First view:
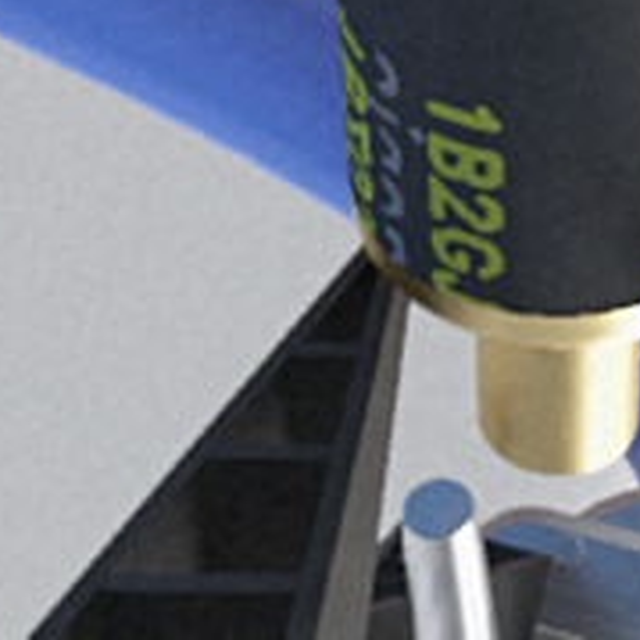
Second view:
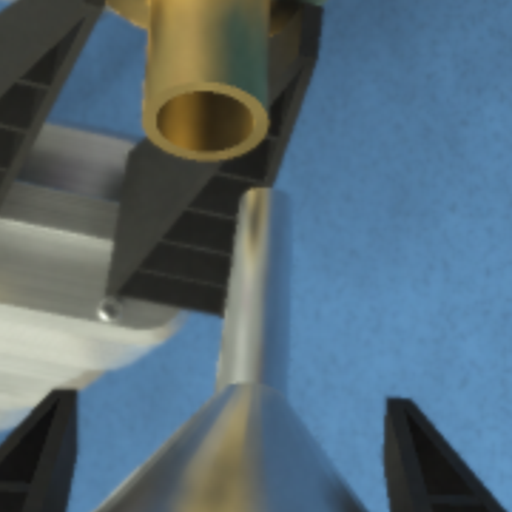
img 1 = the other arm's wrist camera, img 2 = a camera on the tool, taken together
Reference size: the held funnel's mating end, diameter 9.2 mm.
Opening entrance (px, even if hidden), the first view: (557, 409)
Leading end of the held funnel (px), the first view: (438, 508)
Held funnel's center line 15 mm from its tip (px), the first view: (451, 601)
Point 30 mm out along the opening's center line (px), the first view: (555, 593)
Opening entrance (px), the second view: (204, 122)
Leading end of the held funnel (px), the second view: (266, 204)
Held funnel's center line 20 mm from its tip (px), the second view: (256, 331)
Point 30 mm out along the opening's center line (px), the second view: (195, 322)
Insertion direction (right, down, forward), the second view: [0.03, -0.75, 0.66]
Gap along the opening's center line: 4.1 mm
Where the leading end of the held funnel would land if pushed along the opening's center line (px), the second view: (267, 179)
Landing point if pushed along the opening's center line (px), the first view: (437, 481)

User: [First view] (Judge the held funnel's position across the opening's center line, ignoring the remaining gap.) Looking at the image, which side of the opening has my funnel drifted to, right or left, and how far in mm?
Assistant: Left, 12.2 mm

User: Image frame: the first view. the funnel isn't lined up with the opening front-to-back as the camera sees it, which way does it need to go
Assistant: back, away from the camera

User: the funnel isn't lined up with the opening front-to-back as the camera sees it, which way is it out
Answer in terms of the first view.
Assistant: forward, toward the camera

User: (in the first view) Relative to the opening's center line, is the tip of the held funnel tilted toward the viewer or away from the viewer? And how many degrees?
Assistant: Toward, 0.5°

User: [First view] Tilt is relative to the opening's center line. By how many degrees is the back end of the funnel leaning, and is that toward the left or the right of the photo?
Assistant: 3.7°, toward the right.

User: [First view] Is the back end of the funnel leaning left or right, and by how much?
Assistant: Right, 3.7°
